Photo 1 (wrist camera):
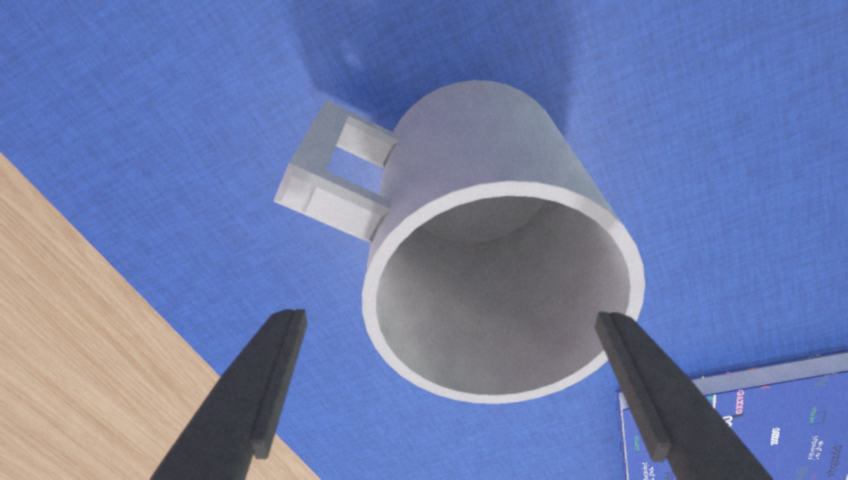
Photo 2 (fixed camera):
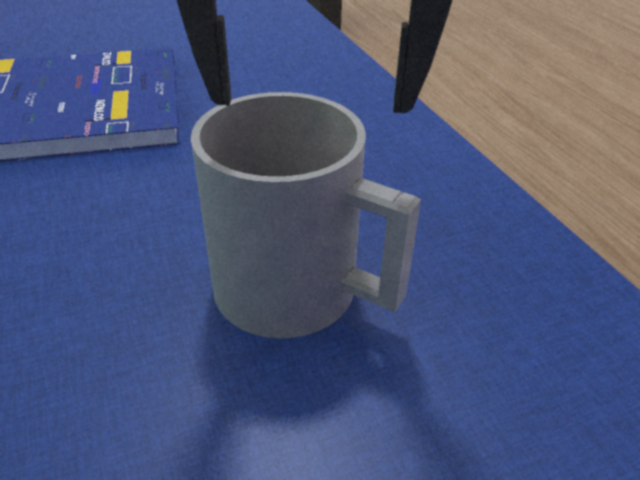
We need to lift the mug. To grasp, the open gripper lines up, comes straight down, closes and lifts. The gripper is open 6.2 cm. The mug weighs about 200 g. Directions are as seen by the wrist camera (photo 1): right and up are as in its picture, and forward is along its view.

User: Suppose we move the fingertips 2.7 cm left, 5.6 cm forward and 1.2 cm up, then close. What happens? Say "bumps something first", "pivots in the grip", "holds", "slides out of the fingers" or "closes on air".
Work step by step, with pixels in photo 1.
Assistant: Open fingertips: (263, 252) and (454, 254)
Their height above the table: 5.5 cm
Way in: clear.
The fingers overlap it by 3.4 cm from their tips.
Width at the pads: 0.2 cm
Once gripped, the pads press on it head-on.
Weight: about 200 g
Center of mass: (466, 207), 3.0 cm horizontally from the middle of where it's gripped
The pads can hold that.
Answer: holds

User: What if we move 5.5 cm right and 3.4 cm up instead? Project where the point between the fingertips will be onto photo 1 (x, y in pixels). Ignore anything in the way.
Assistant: (707, 159)

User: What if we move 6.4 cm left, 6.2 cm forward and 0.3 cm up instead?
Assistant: (251, 279)

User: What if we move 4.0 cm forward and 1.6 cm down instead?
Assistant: (444, 352)

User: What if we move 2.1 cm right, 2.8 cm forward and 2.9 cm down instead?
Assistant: (524, 409)
